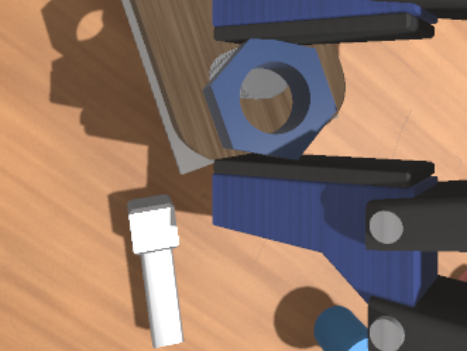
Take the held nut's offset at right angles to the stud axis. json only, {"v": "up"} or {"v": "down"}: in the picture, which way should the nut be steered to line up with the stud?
{"v": "up"}
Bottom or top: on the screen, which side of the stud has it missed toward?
bottom
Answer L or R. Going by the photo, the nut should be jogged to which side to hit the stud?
R
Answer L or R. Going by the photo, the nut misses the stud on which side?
L
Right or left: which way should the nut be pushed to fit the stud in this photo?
It should be pushed to the right.
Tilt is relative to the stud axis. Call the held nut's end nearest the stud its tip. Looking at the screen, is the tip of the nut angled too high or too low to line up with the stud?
Too low
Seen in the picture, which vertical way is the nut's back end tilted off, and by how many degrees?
Up, 4°
